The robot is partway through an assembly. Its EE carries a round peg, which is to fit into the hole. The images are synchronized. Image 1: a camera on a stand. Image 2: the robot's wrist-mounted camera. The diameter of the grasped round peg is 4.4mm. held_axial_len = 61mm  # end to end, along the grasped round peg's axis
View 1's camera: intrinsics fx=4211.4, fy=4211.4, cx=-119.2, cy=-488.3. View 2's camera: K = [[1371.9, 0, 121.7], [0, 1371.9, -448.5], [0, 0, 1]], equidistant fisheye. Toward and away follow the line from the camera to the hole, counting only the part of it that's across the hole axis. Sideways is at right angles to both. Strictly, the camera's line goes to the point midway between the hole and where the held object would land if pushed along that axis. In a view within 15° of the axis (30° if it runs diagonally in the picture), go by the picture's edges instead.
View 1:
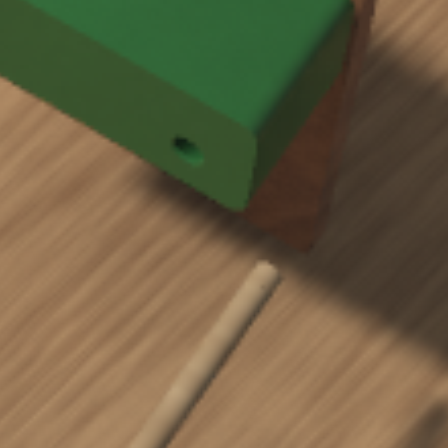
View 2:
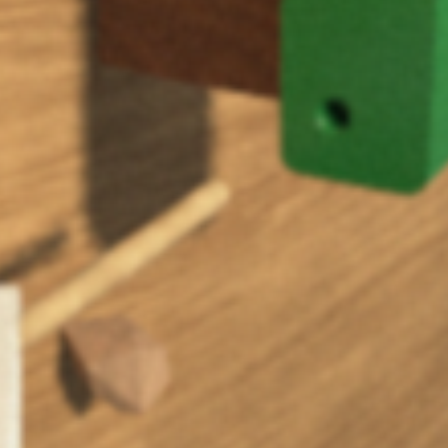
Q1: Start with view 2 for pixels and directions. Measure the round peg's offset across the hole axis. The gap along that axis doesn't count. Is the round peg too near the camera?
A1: No
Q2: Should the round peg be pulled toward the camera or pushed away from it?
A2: pulled
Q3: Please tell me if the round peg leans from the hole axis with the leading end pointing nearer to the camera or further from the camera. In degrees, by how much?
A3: 1° further
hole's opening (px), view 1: [187, 151]
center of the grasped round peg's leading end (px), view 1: [270, 271]
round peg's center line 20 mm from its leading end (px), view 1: [199, 373]
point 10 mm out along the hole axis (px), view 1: [150, 201]
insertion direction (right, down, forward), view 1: [0.55, -0.63, 0.54]
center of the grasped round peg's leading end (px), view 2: [216, 192]
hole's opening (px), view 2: [334, 115]
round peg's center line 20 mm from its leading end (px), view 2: [144, 245]
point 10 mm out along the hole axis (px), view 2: [301, 140]
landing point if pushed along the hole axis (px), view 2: [217, 192]
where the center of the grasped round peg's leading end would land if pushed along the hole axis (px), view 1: [270, 270]
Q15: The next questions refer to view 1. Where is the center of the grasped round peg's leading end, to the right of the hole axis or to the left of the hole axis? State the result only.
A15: right
